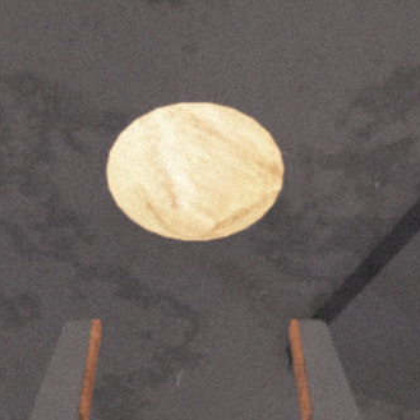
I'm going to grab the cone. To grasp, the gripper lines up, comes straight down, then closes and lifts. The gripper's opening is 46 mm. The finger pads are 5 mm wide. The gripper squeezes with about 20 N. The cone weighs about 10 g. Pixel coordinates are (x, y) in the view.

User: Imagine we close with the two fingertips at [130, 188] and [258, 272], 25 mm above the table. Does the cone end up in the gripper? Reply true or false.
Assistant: false
